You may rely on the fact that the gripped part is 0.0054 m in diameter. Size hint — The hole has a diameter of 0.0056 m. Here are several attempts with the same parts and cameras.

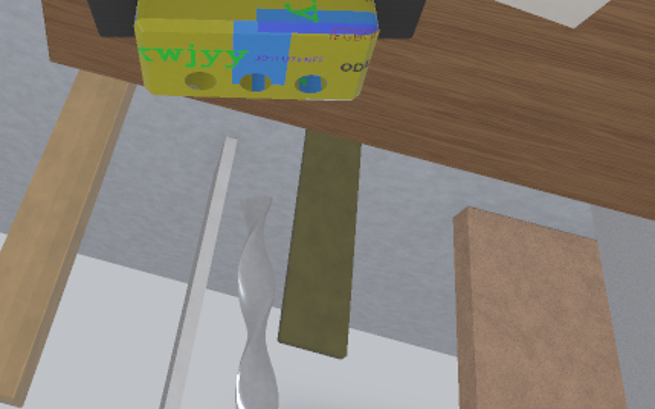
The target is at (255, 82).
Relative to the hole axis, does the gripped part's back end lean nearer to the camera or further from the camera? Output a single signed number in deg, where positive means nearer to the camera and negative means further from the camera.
0.0

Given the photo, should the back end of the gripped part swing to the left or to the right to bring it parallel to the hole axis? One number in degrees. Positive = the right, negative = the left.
0.0

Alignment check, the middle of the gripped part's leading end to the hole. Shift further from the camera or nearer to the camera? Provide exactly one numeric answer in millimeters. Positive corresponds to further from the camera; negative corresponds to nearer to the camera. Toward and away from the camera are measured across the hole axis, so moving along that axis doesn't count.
0.0

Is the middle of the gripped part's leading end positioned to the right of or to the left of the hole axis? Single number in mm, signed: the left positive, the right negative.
0.0
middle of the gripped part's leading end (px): (256, 200)
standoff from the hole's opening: 21.3 mm

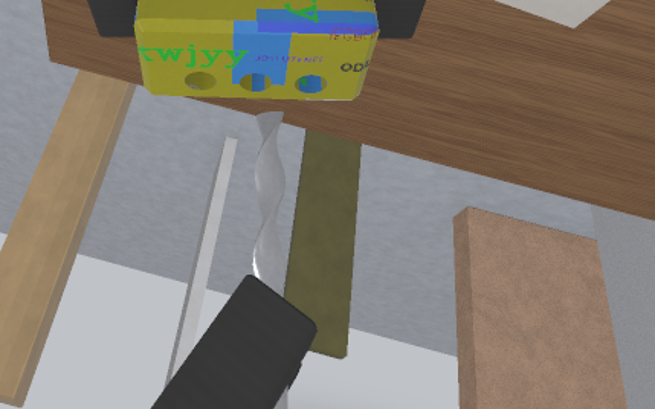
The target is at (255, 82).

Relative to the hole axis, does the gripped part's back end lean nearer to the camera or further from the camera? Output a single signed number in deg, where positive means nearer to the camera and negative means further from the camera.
-7.9

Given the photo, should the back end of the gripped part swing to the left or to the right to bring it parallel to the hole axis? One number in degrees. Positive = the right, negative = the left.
1.4

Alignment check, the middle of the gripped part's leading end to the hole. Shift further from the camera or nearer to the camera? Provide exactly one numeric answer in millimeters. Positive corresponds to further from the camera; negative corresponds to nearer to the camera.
-5.1

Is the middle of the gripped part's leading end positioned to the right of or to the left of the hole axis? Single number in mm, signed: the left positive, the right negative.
-2.5
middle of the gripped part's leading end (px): (270, 114)
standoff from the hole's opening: 3.3 mm
